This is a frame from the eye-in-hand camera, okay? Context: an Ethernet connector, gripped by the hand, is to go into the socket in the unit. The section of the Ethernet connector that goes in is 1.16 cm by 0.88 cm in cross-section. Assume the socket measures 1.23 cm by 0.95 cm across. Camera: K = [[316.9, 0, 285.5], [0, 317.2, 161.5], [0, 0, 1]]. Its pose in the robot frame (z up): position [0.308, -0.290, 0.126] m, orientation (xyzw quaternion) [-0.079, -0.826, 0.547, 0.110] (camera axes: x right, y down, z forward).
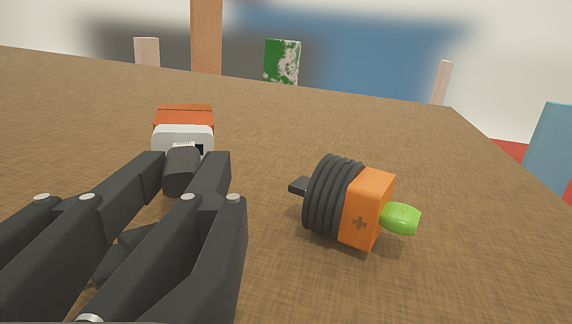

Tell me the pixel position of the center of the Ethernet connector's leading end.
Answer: (184, 147)

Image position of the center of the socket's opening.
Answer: (192, 149)

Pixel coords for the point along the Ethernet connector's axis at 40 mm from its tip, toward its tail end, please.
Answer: (182, 177)

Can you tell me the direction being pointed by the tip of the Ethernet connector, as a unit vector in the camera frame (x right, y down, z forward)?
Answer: [-0.25, -0.39, 0.89]

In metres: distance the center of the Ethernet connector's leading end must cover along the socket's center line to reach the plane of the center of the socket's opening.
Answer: 0.0019 m

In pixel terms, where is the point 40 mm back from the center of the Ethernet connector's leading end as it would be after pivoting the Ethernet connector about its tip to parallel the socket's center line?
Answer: (181, 177)

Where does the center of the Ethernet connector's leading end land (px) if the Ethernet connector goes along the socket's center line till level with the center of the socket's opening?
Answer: (184, 146)

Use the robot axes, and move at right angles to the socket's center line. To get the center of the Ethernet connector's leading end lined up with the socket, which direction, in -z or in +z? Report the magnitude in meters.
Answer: -z, 0.0023 m

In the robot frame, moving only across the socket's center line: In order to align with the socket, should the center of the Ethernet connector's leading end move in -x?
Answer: Yes

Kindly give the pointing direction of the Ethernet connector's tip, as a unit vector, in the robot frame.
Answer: [0.00, -1.00, 0.00]

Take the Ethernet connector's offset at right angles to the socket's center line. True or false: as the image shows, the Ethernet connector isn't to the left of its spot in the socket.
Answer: False

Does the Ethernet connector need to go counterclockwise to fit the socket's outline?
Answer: No

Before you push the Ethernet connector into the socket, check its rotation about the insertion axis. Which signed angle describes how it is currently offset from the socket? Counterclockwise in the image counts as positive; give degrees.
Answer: +5°

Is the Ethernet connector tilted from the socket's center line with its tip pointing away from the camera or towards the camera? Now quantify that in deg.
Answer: 0 degrees

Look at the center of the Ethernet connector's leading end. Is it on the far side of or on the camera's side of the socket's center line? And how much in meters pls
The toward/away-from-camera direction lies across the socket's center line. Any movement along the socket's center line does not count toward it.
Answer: Camera's side, 0.0020 m
